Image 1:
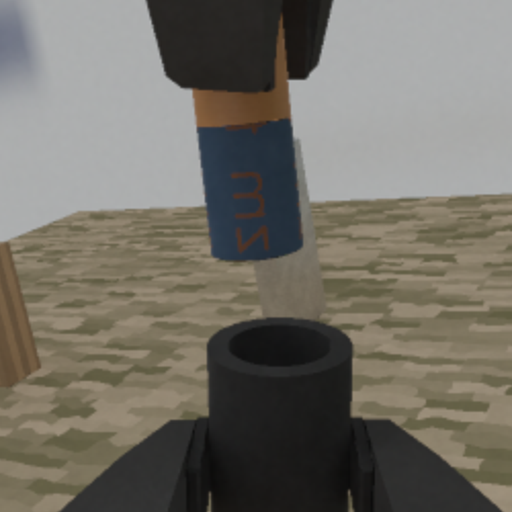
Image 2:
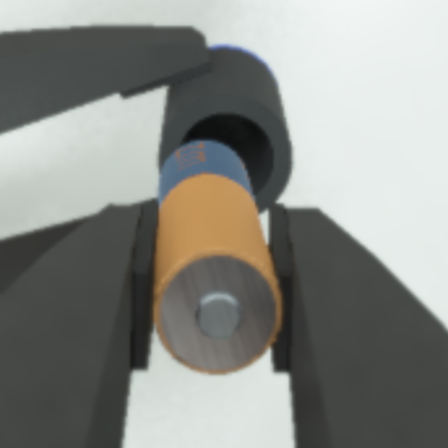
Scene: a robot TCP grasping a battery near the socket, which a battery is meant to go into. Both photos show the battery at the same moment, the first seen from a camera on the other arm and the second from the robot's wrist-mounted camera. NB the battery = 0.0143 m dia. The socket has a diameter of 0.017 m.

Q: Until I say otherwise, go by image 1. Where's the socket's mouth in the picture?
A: (279, 344)
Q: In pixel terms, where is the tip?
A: (257, 251)
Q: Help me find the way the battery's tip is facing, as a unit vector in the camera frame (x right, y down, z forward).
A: [0.10, 0.98, 0.19]
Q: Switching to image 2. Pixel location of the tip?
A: (203, 184)
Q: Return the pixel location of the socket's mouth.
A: (225, 159)
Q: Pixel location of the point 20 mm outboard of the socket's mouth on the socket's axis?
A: (227, 206)
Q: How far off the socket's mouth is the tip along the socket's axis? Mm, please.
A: 17 mm
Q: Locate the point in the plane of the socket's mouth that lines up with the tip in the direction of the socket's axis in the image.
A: (204, 146)
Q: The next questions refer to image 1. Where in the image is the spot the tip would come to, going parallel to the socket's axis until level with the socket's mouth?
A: (258, 351)
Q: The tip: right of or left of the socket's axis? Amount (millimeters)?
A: left, 3 mm
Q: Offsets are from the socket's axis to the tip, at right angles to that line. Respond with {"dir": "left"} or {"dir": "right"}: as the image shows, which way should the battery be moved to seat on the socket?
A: {"dir": "right"}
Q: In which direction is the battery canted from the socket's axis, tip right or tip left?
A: right
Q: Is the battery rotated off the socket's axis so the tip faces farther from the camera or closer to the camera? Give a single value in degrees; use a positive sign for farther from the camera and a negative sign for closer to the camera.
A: -4
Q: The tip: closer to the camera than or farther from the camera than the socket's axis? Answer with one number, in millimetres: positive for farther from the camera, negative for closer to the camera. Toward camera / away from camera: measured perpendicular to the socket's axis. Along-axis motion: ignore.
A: -3
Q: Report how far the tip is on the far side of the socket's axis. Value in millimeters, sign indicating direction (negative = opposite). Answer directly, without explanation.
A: -3
